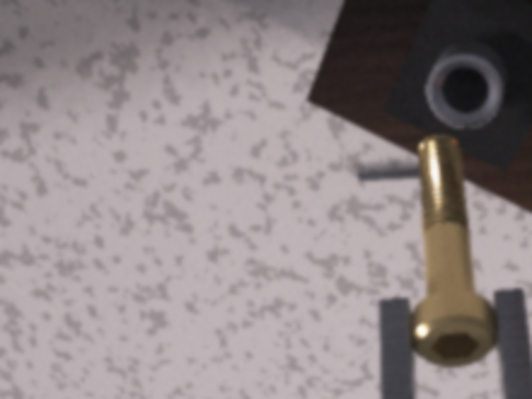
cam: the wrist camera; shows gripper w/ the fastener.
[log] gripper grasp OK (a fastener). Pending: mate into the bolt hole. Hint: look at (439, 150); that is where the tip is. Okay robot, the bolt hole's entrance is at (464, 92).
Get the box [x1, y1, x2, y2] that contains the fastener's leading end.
[418, 134, 460, 166]
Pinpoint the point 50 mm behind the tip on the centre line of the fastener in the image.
(453, 322)
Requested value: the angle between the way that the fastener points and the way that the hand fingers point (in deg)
12.8°
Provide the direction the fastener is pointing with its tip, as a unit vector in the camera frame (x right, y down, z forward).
[-0.06, -0.73, 0.68]
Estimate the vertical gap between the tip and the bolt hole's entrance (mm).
4 mm
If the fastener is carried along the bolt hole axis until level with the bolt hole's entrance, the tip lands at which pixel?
(442, 144)
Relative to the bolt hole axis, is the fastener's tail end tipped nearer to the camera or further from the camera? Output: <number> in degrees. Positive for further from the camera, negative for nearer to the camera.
11.9
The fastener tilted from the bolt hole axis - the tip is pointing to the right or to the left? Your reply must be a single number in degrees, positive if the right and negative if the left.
-15.7
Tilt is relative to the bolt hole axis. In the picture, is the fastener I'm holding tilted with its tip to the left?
Yes
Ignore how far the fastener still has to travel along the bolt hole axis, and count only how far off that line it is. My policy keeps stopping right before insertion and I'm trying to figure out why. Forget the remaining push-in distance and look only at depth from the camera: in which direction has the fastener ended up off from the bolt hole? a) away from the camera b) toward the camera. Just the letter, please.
a
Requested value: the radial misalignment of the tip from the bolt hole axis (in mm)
14 mm
